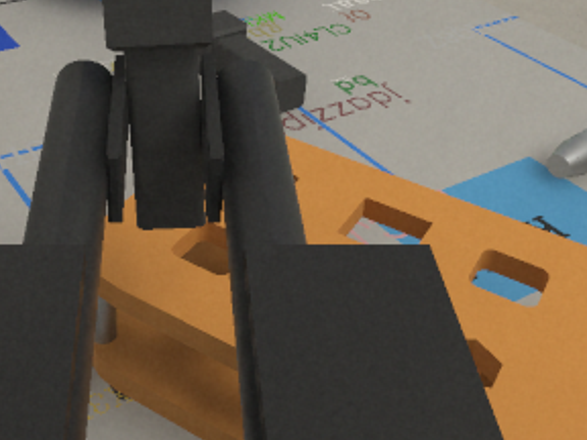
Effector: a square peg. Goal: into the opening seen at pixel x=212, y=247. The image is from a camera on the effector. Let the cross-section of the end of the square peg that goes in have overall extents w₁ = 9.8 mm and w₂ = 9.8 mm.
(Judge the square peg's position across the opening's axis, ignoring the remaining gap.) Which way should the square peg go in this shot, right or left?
It should go right.

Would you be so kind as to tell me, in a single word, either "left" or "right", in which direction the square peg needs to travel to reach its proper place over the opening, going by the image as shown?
right

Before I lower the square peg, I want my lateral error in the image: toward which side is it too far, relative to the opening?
The left.

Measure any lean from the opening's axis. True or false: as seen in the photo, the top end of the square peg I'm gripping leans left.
True

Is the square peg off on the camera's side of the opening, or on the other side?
the camera's side

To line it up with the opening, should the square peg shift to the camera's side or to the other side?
the other side

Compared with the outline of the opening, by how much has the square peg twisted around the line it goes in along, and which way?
Anticlockwise, 34.0°.

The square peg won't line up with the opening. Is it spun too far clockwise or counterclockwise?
It's spun 34.0° too far counterclockwise.

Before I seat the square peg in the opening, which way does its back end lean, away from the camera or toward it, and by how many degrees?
Away from the camera, by 7.7 degrees.

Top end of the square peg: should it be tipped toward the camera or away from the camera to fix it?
toward
